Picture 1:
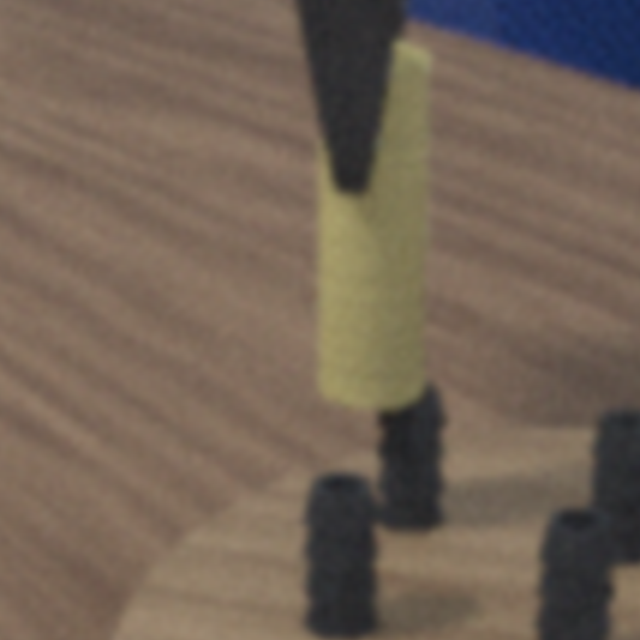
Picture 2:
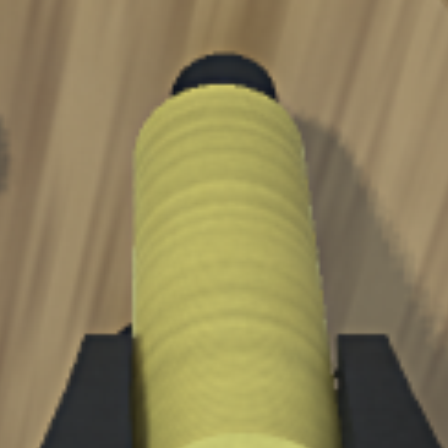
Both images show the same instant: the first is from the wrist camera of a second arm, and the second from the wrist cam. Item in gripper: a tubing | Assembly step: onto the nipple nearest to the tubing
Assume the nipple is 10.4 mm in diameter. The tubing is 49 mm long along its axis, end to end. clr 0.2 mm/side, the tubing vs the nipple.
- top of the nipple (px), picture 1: [412, 390]
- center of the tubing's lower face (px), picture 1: [372, 388]
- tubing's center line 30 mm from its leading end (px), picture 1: [373, 187]
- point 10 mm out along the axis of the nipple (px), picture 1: [412, 325]
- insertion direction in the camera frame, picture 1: [0.01, 0.90, 0.44]
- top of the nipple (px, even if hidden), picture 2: [226, 212]
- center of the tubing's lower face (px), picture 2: [218, 158]
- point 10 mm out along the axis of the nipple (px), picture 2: [228, 273]
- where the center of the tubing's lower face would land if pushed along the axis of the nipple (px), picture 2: [218, 156]
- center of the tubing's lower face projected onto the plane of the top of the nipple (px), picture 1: [372, 390]

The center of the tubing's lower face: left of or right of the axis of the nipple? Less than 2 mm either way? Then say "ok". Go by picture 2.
ok

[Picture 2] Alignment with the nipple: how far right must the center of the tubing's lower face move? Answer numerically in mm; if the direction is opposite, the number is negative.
1

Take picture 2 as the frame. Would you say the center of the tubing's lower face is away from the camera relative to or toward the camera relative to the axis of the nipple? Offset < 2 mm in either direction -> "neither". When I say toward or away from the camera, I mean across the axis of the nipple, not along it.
toward

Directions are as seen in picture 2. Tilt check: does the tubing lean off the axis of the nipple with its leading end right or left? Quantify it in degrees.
left, 1°

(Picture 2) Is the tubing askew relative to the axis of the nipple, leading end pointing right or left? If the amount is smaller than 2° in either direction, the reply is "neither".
neither

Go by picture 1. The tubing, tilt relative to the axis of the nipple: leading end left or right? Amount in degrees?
0°
